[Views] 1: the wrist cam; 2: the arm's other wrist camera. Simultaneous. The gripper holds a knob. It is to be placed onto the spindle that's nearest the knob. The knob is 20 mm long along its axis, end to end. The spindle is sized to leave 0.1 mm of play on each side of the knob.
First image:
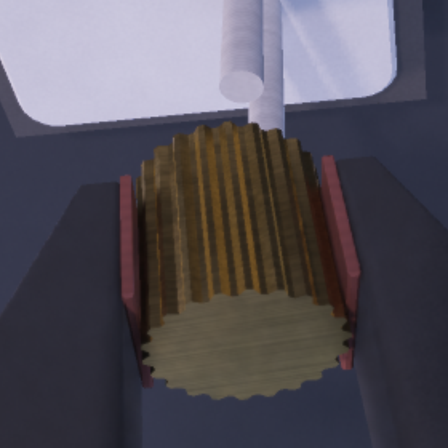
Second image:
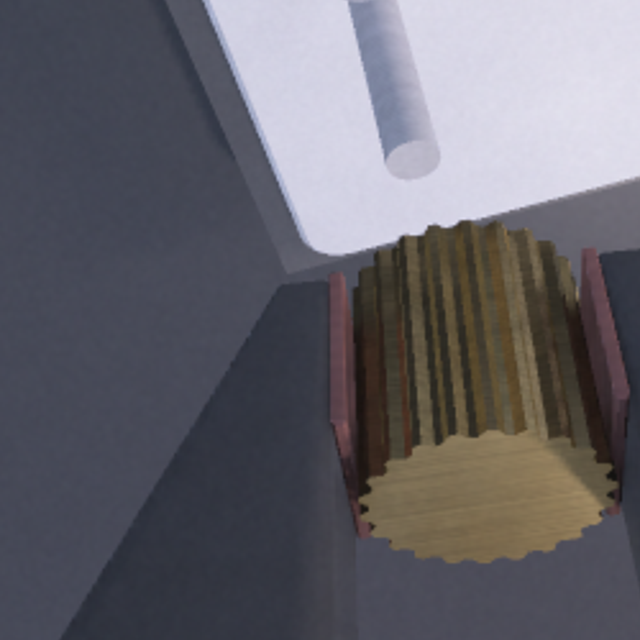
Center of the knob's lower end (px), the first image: (226, 182)
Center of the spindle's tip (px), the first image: (241, 87)
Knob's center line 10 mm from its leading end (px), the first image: (235, 260)
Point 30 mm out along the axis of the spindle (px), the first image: (236, 296)
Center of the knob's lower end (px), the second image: (463, 294)
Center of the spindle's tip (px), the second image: (413, 160)
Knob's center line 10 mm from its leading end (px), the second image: (474, 391)
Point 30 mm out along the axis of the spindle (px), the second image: (483, 430)
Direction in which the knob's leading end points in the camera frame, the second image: [-0.05, -0.68, 0.74]
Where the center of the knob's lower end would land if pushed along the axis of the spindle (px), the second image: (428, 164)
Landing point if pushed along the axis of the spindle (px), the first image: (229, 82)
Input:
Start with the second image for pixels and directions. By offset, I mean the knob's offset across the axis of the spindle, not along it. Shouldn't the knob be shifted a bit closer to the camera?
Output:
Yes
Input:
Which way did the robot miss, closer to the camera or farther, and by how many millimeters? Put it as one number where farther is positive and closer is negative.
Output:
+1.0 mm
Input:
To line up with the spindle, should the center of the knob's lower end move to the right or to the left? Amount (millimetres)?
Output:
1.3 mm left
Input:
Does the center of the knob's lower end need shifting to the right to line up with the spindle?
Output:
No
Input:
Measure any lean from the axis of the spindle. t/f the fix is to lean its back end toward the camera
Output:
false
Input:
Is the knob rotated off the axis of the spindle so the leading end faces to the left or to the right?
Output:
Right
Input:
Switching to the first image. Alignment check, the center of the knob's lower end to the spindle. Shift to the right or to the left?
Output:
Right
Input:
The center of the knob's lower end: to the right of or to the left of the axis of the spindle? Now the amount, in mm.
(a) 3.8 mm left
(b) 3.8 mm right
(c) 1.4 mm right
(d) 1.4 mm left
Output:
d
